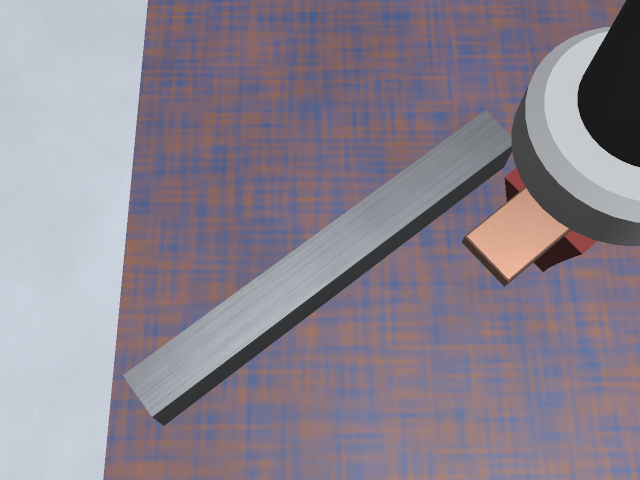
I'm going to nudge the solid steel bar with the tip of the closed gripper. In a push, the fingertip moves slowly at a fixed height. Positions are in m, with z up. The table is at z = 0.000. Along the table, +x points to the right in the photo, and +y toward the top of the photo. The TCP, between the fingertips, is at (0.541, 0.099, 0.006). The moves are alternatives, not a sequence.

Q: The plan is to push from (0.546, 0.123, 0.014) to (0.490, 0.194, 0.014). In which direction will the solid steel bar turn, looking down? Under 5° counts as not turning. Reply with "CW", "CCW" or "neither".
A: CCW

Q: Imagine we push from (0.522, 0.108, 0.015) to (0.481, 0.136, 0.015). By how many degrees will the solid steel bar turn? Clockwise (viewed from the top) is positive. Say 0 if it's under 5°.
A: -18

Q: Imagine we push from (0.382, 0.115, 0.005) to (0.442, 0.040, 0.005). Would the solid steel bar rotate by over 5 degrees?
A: Yes.

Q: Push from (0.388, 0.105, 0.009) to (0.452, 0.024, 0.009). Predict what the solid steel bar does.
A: It slides, and turns counterclockwise by about 40° (seen from above).

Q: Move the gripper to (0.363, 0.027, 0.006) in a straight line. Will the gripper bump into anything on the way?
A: Yes.

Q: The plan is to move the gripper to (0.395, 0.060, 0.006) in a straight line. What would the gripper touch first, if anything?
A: The solid steel bar
